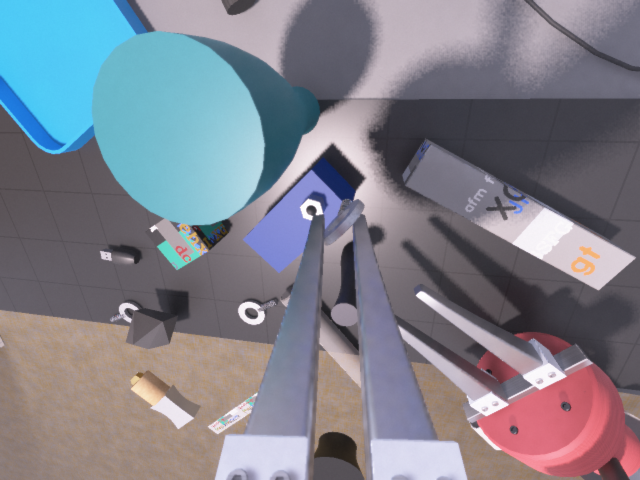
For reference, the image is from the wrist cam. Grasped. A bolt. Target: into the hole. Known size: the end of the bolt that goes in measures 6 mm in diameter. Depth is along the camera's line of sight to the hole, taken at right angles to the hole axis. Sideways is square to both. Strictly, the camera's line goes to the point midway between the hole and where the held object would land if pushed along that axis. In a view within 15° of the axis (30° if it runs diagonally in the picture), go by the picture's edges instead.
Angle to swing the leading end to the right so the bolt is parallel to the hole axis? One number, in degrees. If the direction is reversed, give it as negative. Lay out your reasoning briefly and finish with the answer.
Leading end at [347, 204]
30 mm back along its center line: [341, 224]
If it were straight, that would be at [339, 226]
The difference has a component of 0.5 px to the right
At about 2.34 px/mm, that's 0.5 / 2.34 = 0.2 mm
Its tail end leans asin(0.2 / 30) = 0° that way
Answer: 0
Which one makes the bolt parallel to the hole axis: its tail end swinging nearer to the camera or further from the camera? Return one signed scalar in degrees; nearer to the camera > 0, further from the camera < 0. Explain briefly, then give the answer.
If it were straight, the bolt would be seen about 19° from end-on
It's seen about 17° from end-on
Its tail end leans 19 - 17 = 2° nearer to the camera, so its leading end points further from the camera
Answer: -2
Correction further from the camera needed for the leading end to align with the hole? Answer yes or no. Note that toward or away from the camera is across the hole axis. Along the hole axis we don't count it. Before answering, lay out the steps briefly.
Leading end at [347, 204], hole at [311, 210]
Gap along the axis ≈ 17.6 mm
Pushed straight in, it lands at [350, 194]
Its miss has a component of 31.4 px nearer to the camera
Scale that way ≈ 1.65 px/mm
Offset = 31.4 / 1.65 = 19.0 mm
Answer: yes
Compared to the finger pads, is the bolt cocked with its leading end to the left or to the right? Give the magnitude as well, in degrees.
right, 6°
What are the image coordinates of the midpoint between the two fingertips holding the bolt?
[338, 219]
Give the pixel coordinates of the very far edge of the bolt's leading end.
[344, 209]
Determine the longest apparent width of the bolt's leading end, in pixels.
11 px
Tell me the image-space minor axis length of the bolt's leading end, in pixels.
11 px
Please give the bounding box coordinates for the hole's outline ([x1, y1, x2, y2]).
[305, 204, 317, 215]
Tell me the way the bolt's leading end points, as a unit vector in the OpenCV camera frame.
[0.16, -0.39, 0.91]
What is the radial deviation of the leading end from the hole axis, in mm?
24.8 mm
